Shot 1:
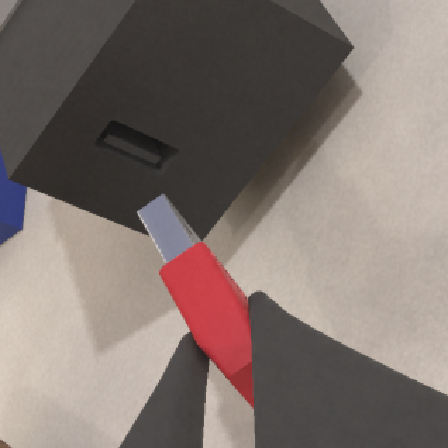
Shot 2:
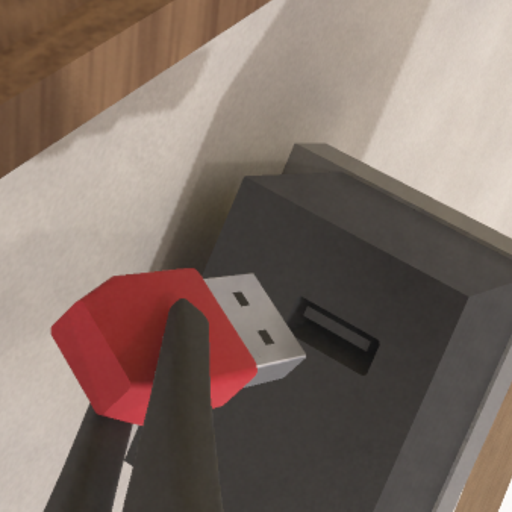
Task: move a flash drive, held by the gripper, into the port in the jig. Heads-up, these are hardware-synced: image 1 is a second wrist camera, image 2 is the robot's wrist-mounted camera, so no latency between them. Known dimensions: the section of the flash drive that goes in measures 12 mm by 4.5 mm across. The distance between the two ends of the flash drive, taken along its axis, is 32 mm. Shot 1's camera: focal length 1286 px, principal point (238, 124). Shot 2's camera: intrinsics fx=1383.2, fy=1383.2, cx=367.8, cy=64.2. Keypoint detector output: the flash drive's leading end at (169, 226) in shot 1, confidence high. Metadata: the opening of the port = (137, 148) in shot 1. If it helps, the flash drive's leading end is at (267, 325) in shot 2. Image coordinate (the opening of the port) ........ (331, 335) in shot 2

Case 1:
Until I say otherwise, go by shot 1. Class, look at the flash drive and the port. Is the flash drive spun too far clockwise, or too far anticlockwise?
clockwise
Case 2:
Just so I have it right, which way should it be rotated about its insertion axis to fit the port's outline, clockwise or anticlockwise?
Anticlockwise
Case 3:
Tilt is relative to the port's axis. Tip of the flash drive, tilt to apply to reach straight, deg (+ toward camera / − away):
-3.9°
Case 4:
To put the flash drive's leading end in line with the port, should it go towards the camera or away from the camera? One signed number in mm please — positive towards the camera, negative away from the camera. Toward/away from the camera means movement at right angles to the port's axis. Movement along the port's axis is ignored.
3.4
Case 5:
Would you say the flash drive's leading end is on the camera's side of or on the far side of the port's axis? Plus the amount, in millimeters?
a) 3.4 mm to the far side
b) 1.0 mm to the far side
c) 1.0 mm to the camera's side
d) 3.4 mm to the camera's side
a
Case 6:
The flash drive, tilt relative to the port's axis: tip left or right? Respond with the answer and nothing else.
Left
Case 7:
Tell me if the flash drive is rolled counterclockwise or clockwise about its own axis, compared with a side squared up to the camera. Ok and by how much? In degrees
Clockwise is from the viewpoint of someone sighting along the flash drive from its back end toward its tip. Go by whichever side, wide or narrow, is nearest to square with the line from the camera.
Counterclockwise, 6.1 degrees
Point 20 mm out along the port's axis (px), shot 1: (171, 231)
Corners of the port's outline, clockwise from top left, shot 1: (111, 118), (180, 150), (161, 175), (92, 145)
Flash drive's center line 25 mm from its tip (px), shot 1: (240, 348)
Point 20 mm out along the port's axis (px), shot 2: (260, 358)
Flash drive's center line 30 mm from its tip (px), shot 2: (100, 355)
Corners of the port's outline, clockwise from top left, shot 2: (298, 294), (381, 341), (365, 377), (282, 329)
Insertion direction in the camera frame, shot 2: [0.38, 0.05, 0.93]
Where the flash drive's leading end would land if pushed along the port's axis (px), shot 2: (320, 310)
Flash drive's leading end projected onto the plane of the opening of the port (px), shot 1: (144, 165)
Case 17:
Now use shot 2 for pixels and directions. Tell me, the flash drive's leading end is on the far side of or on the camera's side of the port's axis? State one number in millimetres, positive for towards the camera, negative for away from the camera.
-0.6
